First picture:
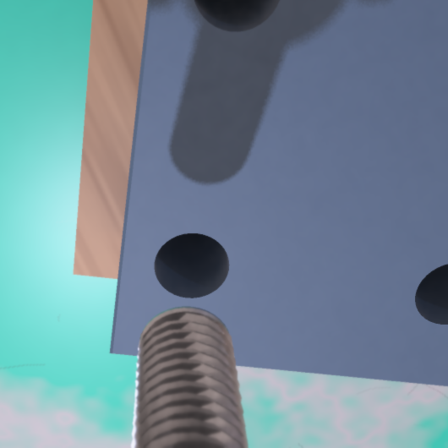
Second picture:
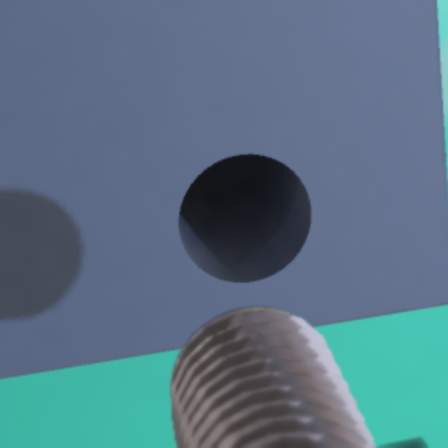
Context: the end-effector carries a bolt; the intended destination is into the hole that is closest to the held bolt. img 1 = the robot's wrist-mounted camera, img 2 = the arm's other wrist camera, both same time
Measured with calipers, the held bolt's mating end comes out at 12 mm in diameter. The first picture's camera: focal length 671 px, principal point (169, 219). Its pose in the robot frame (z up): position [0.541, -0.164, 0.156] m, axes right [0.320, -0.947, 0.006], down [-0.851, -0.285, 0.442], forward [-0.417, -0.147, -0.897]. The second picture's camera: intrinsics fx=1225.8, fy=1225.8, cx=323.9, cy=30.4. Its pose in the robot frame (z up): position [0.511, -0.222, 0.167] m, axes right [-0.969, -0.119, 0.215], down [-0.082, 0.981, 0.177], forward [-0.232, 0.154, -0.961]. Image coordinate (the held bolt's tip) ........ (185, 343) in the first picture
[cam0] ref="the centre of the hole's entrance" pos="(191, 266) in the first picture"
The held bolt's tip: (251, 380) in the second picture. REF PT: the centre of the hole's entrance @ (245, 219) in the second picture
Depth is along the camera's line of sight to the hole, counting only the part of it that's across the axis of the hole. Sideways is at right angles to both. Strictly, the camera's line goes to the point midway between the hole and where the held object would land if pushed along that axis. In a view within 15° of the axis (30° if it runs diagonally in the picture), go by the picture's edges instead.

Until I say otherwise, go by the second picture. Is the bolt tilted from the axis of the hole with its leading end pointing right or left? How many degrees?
1° right
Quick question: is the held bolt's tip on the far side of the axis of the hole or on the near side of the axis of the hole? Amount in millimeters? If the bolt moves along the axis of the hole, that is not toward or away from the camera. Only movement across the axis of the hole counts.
1.2 mm to the far side
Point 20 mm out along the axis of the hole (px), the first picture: (197, 339)
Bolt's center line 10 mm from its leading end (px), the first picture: (187, 396)
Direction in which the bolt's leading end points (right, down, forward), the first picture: [-0.01, -0.43, 0.90]
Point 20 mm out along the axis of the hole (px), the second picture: (286, 303)
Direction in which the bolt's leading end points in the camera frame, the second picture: [-0.20, -0.18, 0.96]
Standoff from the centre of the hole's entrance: 26.6 mm
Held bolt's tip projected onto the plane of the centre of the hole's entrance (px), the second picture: (205, 249)
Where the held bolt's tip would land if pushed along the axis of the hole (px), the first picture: (180, 243)
